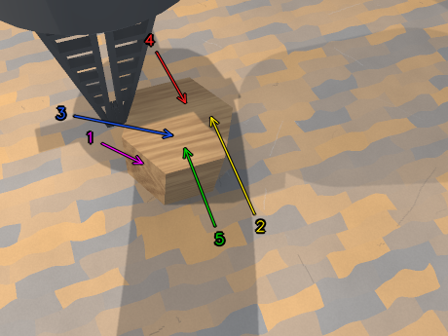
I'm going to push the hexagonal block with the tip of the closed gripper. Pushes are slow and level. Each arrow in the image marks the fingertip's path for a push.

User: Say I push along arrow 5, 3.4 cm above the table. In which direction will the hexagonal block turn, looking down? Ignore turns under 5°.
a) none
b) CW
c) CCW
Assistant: a
